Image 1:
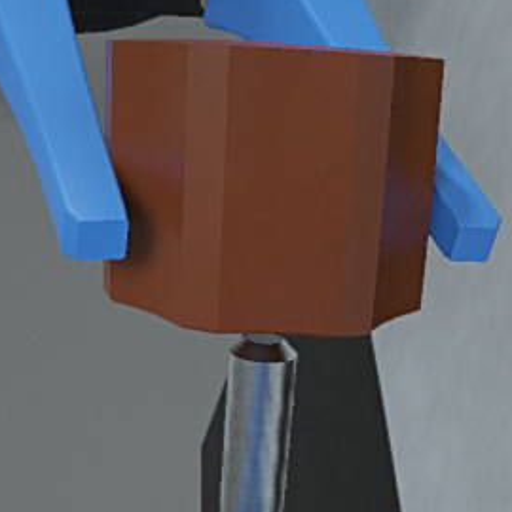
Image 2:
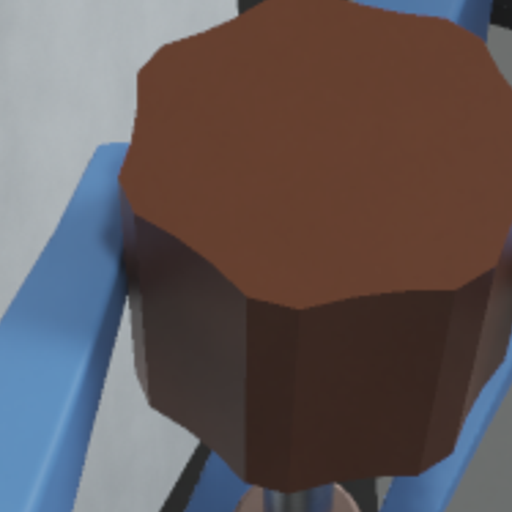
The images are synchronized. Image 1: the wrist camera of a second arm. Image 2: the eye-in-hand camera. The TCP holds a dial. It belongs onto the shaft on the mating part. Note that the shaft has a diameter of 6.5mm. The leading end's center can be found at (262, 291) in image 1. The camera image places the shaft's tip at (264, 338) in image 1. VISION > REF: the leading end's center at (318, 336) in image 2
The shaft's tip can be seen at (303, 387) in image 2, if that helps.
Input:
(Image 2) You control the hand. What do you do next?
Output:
Move the dial 0.1 cm left and 0.2 cm towards the camera. Then slide it straight on.
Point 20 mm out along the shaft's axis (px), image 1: (278, 128)
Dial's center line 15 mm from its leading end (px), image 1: (271, 129)
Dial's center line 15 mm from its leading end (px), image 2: (328, 210)
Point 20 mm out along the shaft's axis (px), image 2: (310, 228)
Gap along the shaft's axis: 0.5 cm
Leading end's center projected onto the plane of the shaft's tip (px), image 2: (316, 371)
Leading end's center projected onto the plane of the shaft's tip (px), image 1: (258, 343)

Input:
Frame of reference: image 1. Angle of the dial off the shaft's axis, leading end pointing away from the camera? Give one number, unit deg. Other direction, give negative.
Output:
0.8
